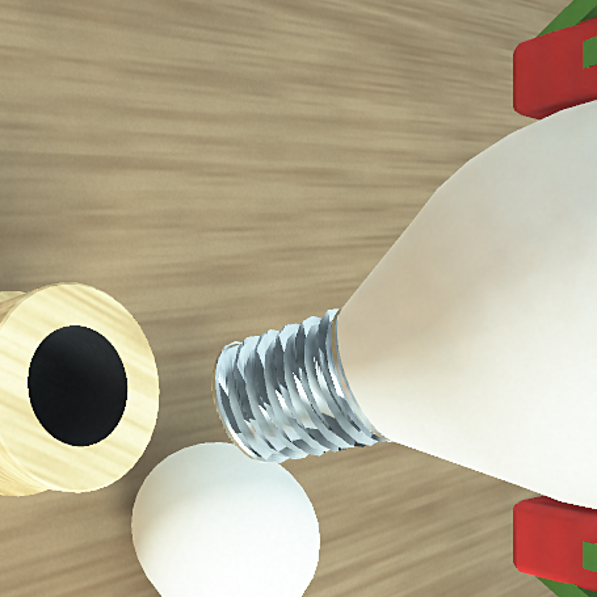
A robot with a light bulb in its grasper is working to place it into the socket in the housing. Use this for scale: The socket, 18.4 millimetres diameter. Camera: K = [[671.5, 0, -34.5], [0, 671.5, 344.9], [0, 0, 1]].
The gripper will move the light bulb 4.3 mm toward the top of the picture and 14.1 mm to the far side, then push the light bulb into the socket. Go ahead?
No. That move goes the wrong way. Swing the light bulb's tail end 10° toward the bottom of the picture and 10° to the near side, pivoting on its leading end. Shift the light bulb 4.3 mm toward the top of the picture and 14.1 mm to the near side. Then push it straight in.
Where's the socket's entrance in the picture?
(79, 385)
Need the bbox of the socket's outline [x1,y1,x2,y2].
[27, 325, 127, 446]
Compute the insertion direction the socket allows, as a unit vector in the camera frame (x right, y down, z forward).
[-0.44, 0.12, 0.89]
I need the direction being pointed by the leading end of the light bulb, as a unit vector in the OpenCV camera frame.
[-0.57, 0.29, 0.77]
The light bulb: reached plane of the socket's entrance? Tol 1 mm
no
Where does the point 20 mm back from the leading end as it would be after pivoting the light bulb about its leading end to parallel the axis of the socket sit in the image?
(397, 395)
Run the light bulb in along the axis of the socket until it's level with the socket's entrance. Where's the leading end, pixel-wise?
(154, 407)
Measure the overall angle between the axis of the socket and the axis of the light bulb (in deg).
14°
